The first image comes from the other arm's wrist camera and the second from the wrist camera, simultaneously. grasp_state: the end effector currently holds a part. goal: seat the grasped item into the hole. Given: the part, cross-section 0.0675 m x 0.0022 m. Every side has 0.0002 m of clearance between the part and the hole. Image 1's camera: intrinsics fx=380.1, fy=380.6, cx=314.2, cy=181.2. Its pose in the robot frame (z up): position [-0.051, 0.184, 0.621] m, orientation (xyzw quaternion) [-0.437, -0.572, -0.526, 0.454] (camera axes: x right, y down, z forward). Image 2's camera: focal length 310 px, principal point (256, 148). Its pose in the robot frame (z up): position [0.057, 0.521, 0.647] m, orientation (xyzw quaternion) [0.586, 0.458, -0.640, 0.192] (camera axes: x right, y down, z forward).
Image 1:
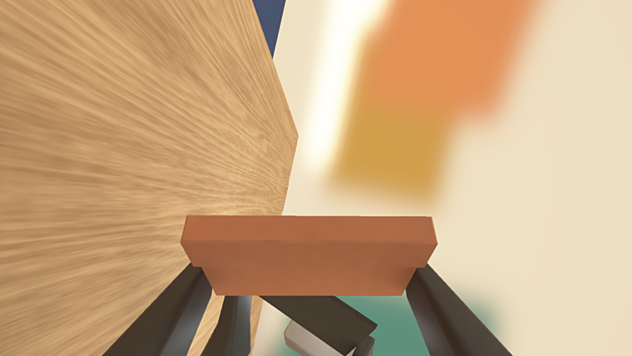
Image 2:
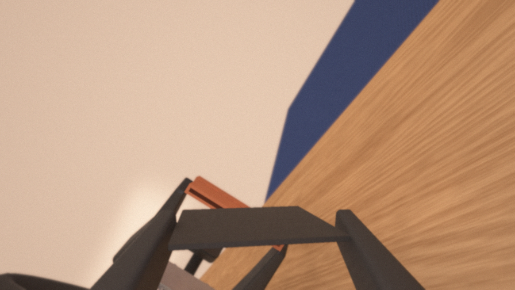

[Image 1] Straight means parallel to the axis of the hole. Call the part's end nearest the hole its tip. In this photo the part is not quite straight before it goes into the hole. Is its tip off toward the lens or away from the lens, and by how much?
Toward the lens, 3.5°

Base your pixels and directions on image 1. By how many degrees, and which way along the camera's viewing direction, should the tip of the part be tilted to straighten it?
3.5° away from the camera

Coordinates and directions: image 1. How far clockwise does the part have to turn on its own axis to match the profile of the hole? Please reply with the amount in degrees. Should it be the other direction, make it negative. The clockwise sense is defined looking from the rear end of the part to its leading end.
32.2

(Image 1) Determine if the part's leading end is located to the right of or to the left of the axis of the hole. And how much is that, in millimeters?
0 mm

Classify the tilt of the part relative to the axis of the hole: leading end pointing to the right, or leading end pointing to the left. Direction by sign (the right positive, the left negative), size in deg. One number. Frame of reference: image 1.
6.2

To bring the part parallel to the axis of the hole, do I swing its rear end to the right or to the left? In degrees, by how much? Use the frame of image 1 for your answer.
right, 6.2°

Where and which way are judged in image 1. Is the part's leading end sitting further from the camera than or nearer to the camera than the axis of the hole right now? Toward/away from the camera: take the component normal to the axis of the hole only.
further

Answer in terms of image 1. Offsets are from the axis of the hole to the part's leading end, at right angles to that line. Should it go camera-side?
Yes.
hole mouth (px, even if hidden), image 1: (309, 287)
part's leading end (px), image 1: (310, 282)
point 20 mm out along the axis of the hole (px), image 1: (309, 305)
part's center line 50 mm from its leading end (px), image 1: (299, 312)
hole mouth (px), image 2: (235, 217)
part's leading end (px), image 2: (241, 209)
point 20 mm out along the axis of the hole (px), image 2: (233, 224)
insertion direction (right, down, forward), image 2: [-0.04, 0.02, 1.00]
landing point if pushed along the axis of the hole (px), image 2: (242, 204)
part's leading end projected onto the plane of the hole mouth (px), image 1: (310, 265)
